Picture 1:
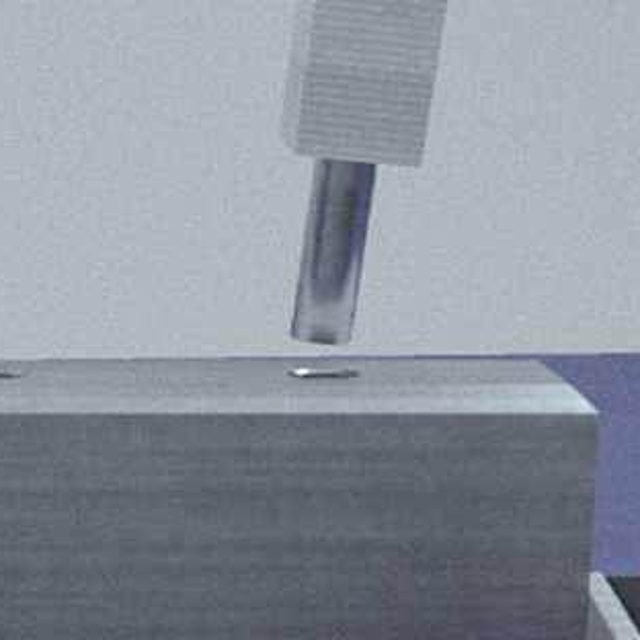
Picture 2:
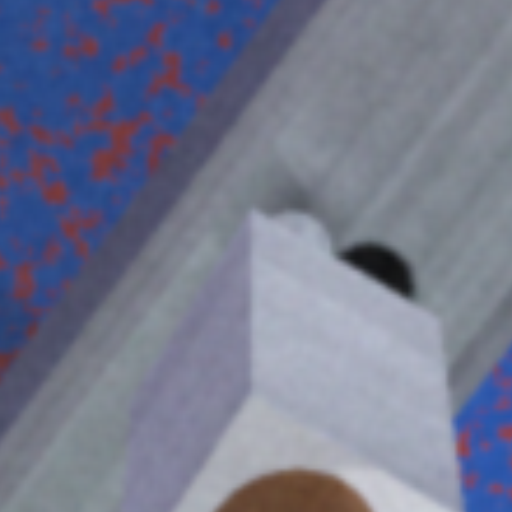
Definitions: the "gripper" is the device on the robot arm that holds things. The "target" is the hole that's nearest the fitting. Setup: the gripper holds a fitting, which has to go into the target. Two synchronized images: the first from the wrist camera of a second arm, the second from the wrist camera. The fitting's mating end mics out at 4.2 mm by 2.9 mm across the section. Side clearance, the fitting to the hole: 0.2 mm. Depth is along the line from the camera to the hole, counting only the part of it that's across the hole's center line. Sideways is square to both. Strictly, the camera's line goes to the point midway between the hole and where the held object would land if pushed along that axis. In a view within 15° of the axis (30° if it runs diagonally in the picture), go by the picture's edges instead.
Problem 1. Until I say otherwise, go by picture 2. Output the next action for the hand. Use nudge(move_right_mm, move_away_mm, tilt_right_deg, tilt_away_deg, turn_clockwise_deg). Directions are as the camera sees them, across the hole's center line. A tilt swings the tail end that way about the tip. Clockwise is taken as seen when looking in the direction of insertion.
nudge(3.4, 0.9, -7, 5, 3)
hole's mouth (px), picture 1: (322, 374)
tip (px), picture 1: (320, 339)
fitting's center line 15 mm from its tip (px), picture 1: (352, 119)
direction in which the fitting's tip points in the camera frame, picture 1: [-0.11, 0.94, 0.32]
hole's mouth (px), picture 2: (360, 300)
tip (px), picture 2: (283, 260)
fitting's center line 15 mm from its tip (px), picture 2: (285, 376)
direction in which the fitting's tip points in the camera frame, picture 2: [0.01, -0.32, 0.95]
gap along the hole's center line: 1.8 mm
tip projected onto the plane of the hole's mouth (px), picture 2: (289, 246)
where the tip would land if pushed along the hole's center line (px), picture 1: (319, 365)

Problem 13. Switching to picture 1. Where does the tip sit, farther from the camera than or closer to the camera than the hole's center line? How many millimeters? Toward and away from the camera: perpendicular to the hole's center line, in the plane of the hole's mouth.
3.5 mm farther

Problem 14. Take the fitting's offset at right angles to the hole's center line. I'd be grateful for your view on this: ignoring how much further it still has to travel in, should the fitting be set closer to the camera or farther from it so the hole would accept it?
closer
